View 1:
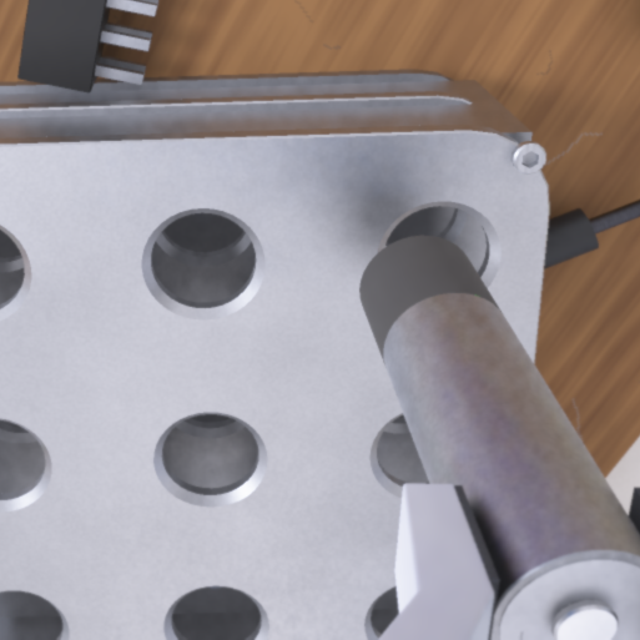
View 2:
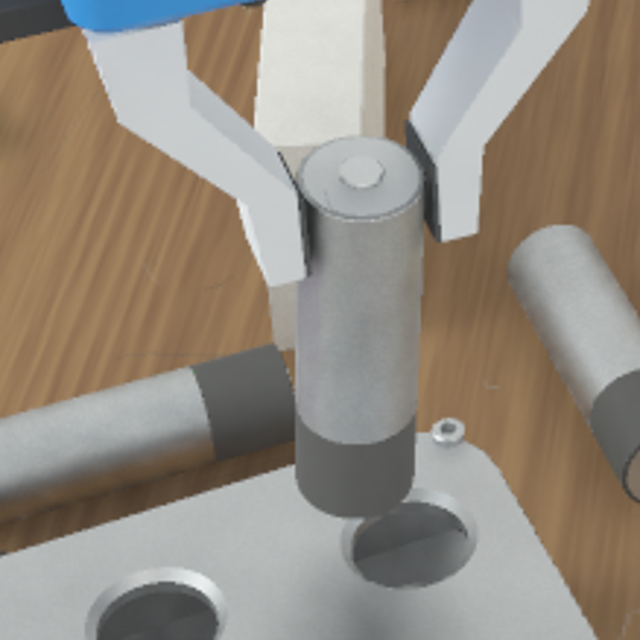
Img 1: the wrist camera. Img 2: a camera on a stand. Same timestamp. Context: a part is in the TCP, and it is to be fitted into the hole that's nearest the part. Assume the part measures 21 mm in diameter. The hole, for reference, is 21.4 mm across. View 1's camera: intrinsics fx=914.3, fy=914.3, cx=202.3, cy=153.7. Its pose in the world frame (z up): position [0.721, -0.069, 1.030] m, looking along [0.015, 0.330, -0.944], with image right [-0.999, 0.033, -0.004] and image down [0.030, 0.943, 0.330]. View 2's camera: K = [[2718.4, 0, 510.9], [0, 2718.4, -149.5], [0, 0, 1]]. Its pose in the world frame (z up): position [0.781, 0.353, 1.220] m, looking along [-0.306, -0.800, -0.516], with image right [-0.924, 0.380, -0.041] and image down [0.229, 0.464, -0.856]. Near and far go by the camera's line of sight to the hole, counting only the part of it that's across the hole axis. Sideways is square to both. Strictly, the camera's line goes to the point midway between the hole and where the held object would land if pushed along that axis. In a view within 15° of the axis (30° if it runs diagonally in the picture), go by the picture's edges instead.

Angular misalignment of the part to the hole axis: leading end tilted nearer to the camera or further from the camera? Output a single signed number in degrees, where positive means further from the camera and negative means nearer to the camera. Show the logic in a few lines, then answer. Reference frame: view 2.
If it were straight, the part would be seen about 46° from end-on
It's seen about 42° from end-on
Its tail end leans 46 - 42 = 4° nearer to the camera, so its leading end points further from the camera
So: +4

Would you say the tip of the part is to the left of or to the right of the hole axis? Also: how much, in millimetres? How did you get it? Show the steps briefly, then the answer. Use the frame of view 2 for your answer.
Leading end at [355, 474], hole at [409, 537]
Gap along the axis ≈ 16.1 mm
Pushed straight in, it lands at [361, 540]
Its miss has a component of 47.9 px to the left
Scale that way ≈ 5.58 px/mm
Offset = 47.9 / 5.58 = 8.6 mm
So: 8.6 mm left

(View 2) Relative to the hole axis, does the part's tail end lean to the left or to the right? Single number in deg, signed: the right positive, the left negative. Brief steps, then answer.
Leading end at [355, 474]
50 mm back along its center line: [359, 266]
If it were straight, that would be at [333, 254]
The difference has a component of 24.5 px to the right
At about 6.02 px/mm, that's 24.5 / 6.02 = 4.1 mm
Its tail end leans asin(4.1 / 50) = 5° that way, so its leading end points to the left
So: +5
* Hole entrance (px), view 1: [438, 258]
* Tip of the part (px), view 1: [415, 284]
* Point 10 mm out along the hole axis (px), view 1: [451, 281]
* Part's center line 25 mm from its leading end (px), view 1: [458, 370]
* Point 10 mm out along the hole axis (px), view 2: [405, 496]
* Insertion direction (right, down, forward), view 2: [0.04, 0.86, 0.52]
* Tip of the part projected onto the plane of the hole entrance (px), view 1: [398, 246]
